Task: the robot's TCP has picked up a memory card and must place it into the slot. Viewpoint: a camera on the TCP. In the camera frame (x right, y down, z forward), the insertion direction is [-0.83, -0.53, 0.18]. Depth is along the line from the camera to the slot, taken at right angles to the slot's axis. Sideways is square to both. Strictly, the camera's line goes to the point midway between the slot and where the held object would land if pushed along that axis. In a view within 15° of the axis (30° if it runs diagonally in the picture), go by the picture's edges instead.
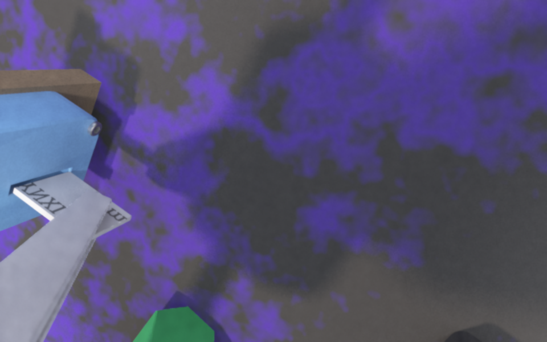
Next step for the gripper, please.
It's lined up and straight, so push it straight in.

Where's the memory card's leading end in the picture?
(42, 181)

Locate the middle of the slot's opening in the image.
(42, 180)

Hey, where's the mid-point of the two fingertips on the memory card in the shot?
(95, 208)

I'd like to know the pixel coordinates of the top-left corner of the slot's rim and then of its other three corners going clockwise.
(11, 185), (71, 168), (68, 176), (8, 195)

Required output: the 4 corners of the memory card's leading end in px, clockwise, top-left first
(14, 187), (69, 171), (68, 175), (12, 192)

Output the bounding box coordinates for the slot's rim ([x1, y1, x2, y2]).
[8, 168, 71, 195]

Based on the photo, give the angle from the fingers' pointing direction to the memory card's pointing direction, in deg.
67

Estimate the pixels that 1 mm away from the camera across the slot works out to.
1.6

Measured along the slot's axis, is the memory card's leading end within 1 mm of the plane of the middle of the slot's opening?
Yes

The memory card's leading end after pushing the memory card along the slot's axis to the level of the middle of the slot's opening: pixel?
(42, 180)

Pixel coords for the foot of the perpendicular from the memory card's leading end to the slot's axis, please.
(42, 181)
